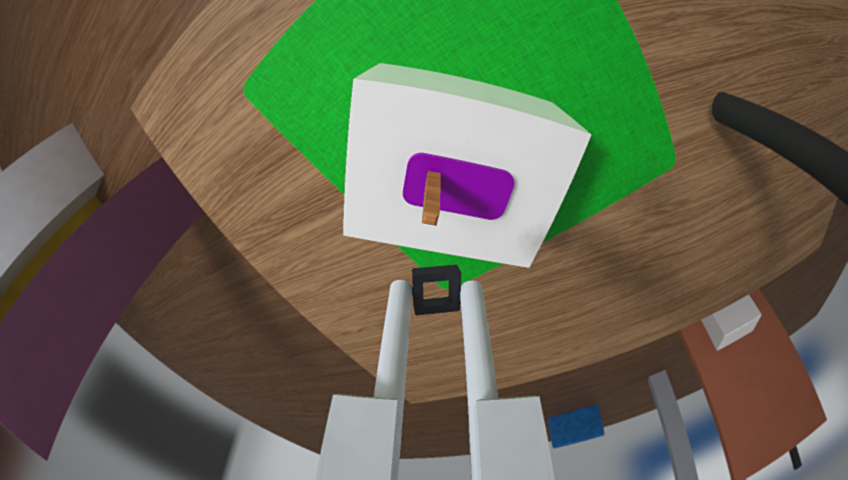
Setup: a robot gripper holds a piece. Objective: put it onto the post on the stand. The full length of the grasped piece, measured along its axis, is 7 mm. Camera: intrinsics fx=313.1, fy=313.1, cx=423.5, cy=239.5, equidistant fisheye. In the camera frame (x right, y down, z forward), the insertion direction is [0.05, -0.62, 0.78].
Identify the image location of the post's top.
(430, 220)
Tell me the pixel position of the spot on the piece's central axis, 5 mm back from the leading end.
(437, 291)
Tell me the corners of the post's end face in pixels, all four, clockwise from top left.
(426, 215), (435, 217), (433, 224), (424, 223)
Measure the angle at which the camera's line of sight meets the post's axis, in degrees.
35°
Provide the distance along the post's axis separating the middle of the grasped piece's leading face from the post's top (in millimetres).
58.9 mm
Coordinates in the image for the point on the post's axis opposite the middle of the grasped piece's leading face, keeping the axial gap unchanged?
(425, 292)
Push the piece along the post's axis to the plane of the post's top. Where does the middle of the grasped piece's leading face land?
(437, 214)
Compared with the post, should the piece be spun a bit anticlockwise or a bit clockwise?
clockwise
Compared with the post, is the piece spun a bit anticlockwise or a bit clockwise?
anticlockwise
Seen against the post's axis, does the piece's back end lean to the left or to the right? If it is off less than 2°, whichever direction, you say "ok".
right
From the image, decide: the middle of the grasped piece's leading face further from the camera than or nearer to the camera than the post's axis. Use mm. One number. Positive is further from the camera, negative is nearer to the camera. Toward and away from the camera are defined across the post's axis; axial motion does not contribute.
-4.4
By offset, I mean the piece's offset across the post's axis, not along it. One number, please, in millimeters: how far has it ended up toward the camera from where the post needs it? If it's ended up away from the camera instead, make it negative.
+4.4 mm
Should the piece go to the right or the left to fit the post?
It should go to the left.
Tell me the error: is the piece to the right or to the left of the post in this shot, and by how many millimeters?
To the right, 4.2 millimeters
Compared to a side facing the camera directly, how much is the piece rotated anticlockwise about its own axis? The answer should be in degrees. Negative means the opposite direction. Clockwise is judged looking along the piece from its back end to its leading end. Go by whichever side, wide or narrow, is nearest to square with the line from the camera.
-16
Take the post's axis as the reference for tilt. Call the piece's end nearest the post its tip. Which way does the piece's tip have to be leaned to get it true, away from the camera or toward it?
Toward
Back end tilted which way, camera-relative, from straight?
Toward the camera.
